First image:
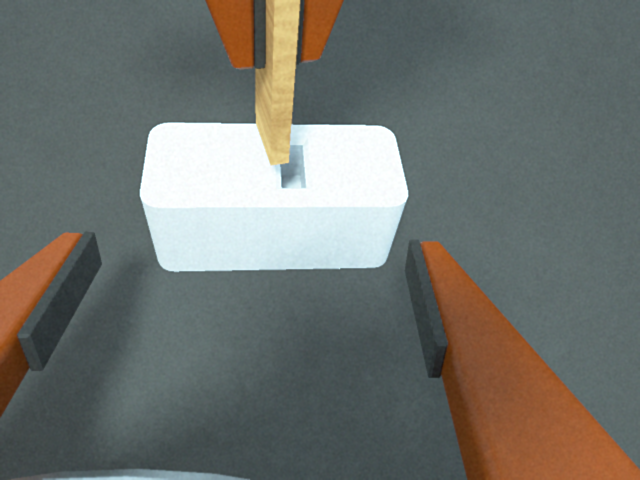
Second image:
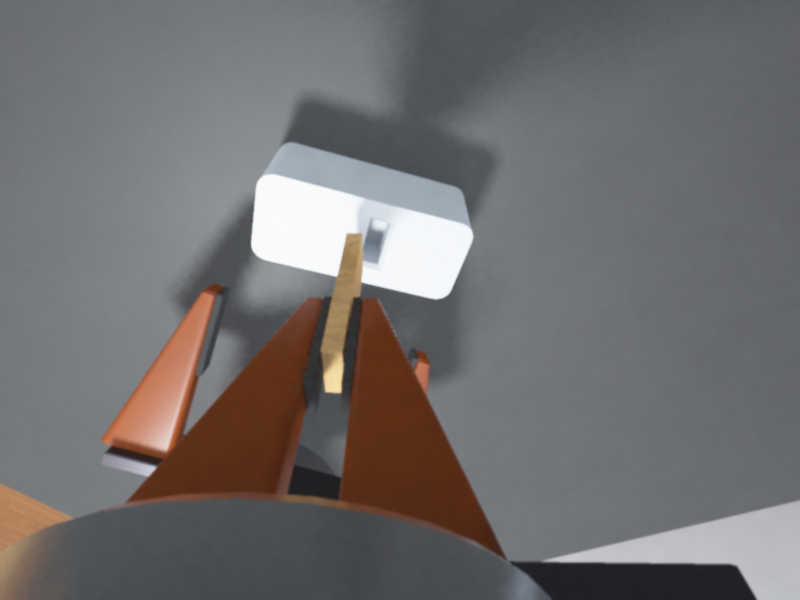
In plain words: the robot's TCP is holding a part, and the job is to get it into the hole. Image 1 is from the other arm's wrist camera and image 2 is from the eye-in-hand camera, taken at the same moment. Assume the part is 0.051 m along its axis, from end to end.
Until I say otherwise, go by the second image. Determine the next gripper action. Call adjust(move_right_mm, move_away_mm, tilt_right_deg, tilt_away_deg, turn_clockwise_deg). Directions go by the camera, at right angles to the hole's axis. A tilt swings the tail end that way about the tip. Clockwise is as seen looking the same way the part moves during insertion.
adjust(6.0, 0.4, 0, -3, 14)
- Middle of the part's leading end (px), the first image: (271, 144)
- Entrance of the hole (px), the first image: (292, 162)
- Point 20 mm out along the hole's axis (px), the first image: (296, 106)
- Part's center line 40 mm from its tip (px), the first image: (275, 10)
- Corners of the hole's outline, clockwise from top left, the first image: (279, 141), (303, 141), (306, 184), (281, 184)
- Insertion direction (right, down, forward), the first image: [-0.09, 0.59, 0.80]
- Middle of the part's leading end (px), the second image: (355, 252)
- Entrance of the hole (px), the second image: (374, 244)
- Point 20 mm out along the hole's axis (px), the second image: (370, 278)
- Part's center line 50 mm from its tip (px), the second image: (334, 370)
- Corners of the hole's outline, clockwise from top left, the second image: (370, 220), (390, 225), (378, 267), (359, 262)
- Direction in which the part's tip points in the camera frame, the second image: [0.03, -0.65, 0.76]
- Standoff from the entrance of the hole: 7.1 mm
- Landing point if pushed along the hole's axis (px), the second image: (357, 241)
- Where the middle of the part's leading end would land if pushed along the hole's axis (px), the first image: (271, 162)
